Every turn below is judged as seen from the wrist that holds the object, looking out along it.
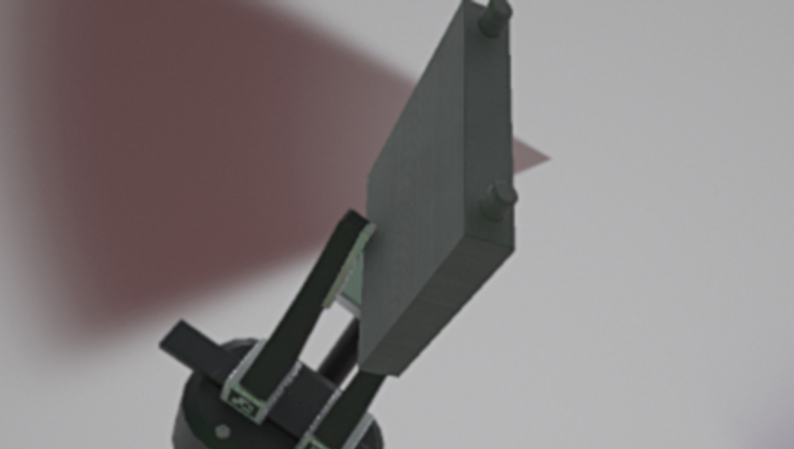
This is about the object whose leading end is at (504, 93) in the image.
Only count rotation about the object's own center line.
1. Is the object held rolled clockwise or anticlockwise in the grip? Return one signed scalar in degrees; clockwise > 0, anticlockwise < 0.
29
